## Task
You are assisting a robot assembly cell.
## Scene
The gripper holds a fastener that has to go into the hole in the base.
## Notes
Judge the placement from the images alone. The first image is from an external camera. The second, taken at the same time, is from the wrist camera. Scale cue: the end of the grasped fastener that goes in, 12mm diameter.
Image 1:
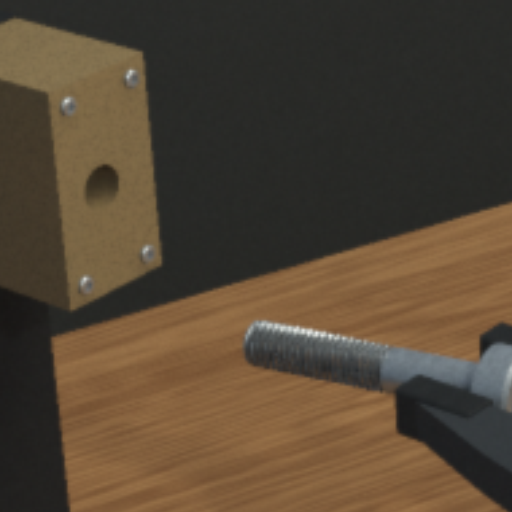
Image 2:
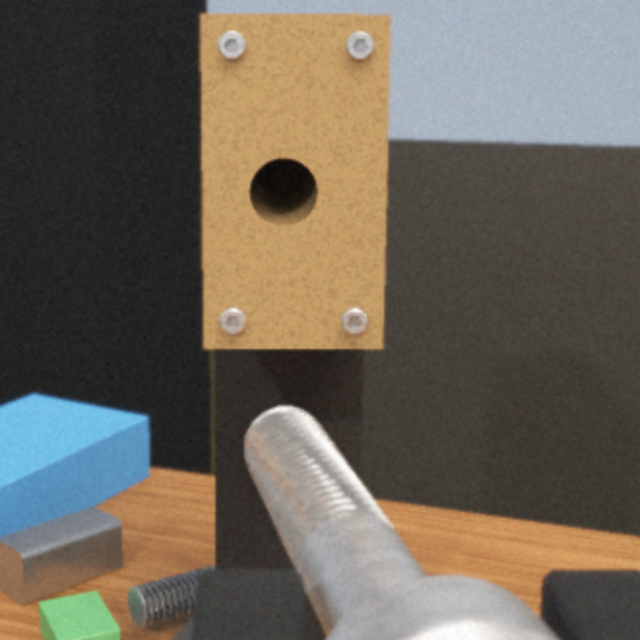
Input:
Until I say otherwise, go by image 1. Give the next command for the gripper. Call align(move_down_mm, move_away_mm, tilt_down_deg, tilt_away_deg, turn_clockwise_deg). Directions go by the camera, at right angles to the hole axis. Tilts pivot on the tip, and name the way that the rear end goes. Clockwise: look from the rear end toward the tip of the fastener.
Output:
align(-25.0, -16.4, 7, -8, 0)
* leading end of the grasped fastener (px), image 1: [254, 342]
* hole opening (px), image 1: [101, 187]
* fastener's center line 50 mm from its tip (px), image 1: [428, 377]
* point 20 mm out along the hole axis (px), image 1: [156, 205]
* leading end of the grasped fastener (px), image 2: [283, 444]
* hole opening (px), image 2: [283, 192]
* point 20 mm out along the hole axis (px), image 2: [284, 207]
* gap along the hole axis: 0.051 m
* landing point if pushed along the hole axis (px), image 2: [280, 350]
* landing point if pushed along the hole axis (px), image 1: [110, 292]

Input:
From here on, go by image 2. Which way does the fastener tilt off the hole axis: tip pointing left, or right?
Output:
left
